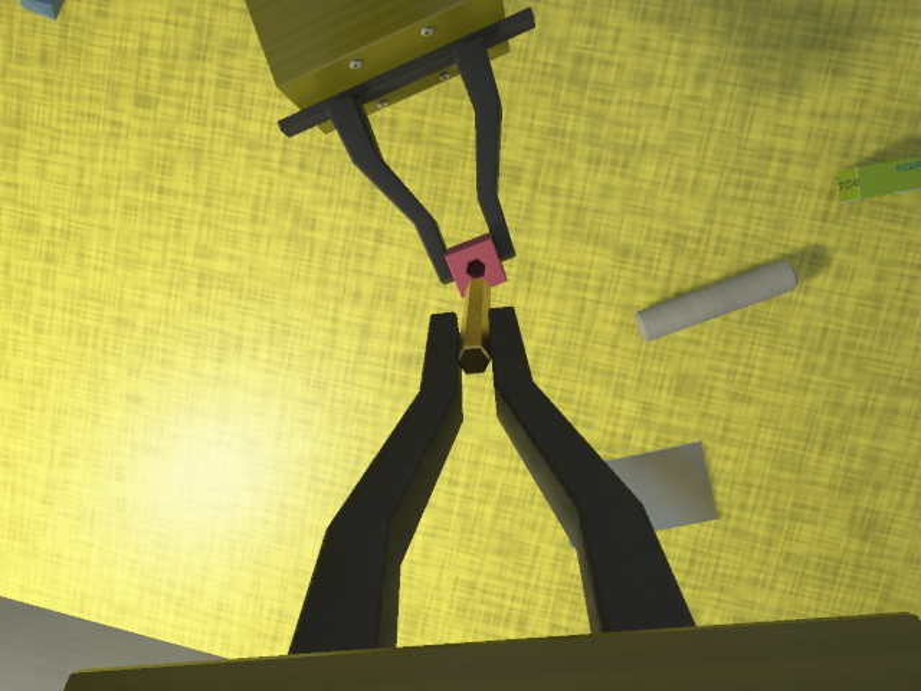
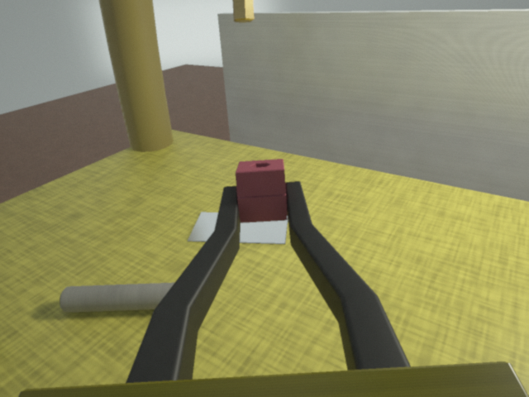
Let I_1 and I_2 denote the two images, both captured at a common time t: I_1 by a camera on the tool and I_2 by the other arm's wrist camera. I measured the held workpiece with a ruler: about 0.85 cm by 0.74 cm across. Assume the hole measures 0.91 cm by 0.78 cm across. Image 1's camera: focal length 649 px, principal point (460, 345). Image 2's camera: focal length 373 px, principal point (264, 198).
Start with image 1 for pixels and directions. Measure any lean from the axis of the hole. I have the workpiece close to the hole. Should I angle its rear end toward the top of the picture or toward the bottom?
Top

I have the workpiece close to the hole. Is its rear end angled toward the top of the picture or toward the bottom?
Bottom

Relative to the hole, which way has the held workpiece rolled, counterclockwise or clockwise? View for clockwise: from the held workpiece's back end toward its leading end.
Clockwise

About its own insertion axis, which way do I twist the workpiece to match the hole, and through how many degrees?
Counterclockwise, through 15 degrees.

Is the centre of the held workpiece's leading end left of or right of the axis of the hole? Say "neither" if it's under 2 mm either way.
neither

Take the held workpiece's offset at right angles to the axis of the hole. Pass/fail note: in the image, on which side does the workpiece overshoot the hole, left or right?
Right

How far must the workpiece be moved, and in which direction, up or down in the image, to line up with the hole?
3 mm down

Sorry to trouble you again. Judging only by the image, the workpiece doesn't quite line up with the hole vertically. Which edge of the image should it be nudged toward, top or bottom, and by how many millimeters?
Bottom, 3 mm

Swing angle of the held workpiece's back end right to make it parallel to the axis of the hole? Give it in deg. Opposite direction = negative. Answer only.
1

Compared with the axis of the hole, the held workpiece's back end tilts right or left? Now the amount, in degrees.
1 degree left
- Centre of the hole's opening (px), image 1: (476, 268)
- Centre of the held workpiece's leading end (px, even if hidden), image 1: (478, 288)
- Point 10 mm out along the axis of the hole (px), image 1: (476, 273)
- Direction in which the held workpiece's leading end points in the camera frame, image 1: [0.04, -0.33, 0.94]
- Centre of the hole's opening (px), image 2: (260, 164)
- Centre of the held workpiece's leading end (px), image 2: (243, 21)
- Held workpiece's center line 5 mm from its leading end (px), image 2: (243, 7)
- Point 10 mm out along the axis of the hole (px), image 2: (258, 143)
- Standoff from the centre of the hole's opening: 59 mm
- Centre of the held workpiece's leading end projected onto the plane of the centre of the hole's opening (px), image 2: (255, 166)
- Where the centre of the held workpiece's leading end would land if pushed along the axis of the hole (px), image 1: (478, 261)
